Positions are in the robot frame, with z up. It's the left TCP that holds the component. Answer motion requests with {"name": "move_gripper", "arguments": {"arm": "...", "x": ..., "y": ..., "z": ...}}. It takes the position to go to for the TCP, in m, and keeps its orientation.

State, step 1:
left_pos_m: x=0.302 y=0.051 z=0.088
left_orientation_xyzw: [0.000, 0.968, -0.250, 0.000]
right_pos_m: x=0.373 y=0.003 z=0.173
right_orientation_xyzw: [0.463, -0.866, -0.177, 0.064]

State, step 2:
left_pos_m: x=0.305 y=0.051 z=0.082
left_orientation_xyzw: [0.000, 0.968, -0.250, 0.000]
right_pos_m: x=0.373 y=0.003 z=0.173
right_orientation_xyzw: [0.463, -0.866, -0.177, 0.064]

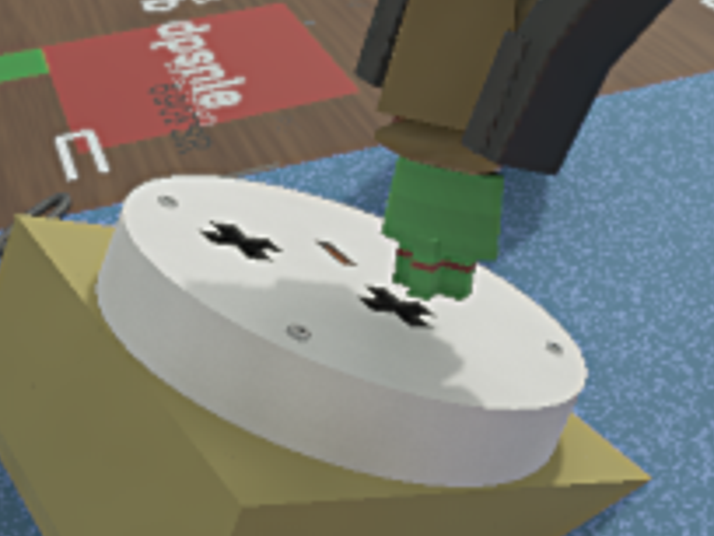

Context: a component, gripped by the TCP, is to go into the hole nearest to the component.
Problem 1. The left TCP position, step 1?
x=0.302 y=0.051 z=0.088
